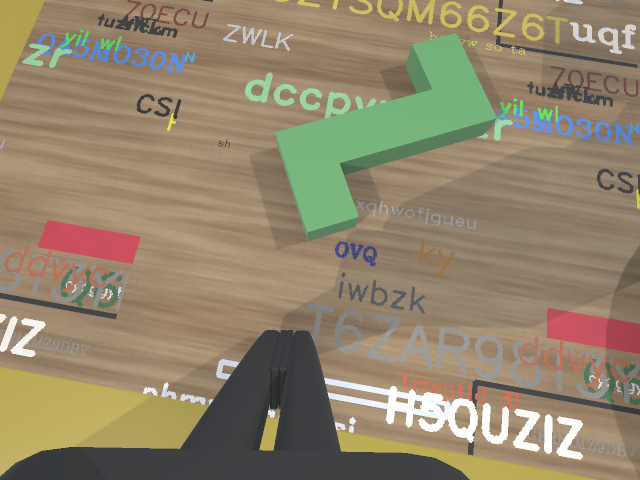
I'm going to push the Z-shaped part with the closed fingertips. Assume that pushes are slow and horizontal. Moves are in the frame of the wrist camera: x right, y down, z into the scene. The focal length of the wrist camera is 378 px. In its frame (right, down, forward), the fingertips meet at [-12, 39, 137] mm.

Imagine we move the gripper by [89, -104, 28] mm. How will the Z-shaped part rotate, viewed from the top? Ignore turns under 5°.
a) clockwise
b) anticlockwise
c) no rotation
b
